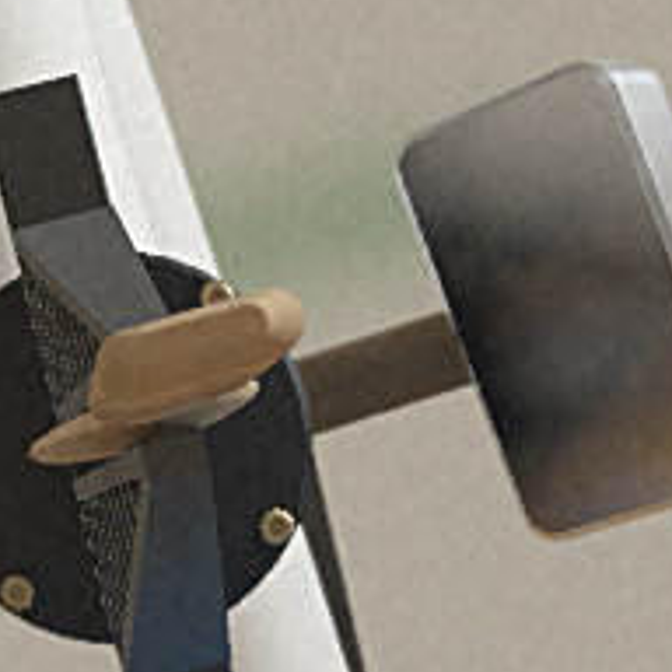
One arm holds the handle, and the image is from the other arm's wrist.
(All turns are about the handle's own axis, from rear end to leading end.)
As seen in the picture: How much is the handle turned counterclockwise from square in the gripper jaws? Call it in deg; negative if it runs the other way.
+2.4
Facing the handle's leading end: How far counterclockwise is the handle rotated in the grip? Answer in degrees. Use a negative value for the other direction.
+2.4
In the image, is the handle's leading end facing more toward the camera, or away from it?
Toward
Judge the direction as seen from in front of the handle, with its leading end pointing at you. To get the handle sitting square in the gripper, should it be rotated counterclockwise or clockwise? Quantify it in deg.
2.4° clockwise
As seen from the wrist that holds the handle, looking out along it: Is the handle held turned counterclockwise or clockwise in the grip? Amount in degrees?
2.4° clockwise
